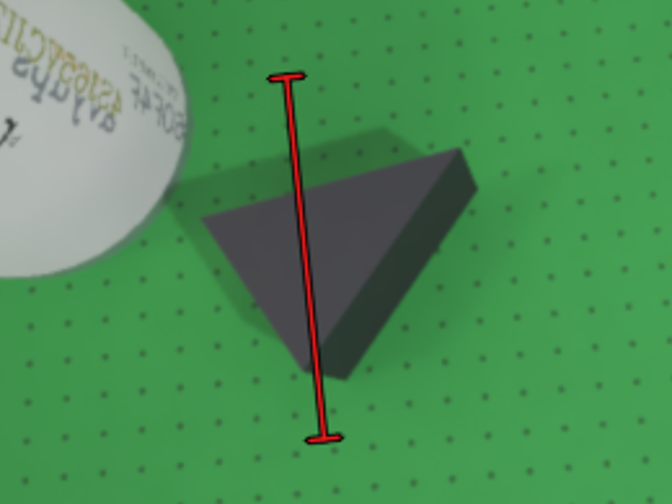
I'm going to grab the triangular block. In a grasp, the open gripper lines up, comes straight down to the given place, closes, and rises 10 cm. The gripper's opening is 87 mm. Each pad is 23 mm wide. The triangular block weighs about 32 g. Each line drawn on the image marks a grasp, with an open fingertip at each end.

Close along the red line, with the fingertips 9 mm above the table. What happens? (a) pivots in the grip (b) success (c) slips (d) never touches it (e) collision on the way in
b
